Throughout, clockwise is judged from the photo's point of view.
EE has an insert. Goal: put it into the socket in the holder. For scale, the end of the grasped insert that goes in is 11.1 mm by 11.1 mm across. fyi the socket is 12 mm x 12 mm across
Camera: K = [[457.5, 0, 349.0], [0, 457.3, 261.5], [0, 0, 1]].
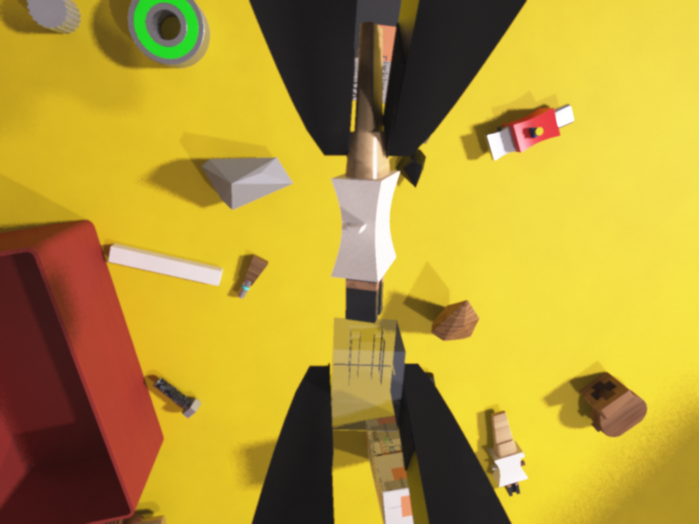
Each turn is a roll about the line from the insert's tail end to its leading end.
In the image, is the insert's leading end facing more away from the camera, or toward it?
away

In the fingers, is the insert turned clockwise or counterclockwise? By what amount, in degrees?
clockwise, 20°
